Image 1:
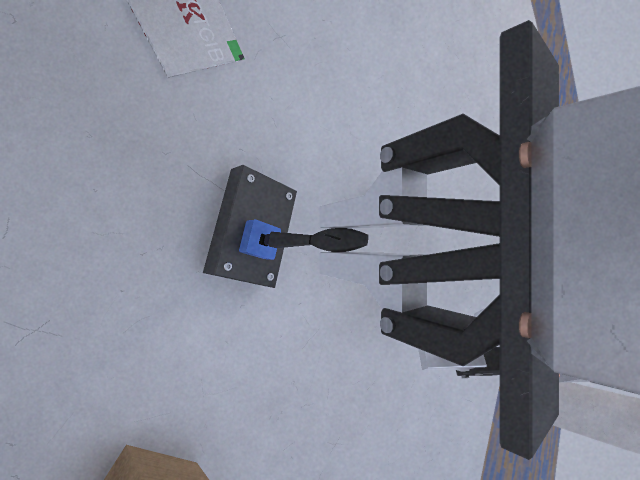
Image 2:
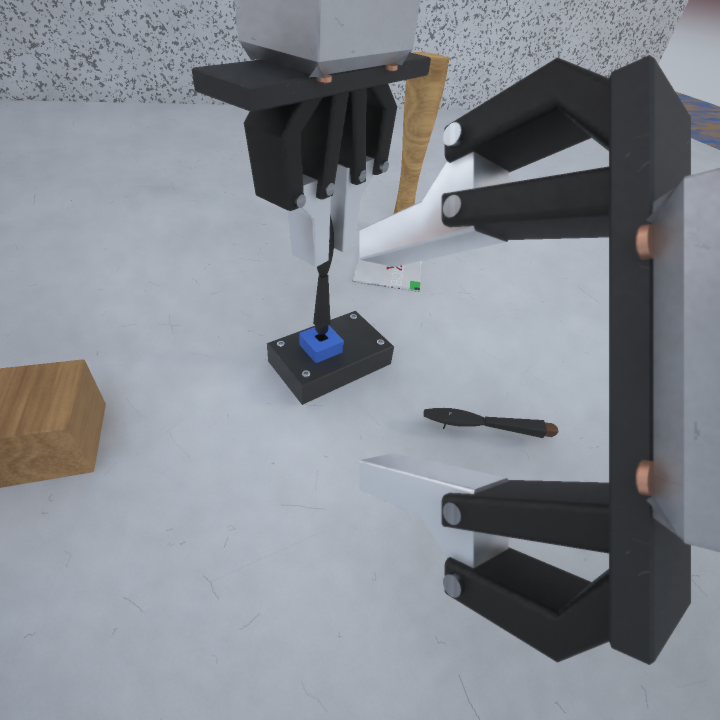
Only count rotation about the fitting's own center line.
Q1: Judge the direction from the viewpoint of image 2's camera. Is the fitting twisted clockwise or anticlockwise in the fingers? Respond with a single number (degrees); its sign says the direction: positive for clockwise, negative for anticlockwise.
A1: 11.7
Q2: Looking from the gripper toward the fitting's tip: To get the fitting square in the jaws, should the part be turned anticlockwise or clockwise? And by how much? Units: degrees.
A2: 11.7 degrees anticlockwise
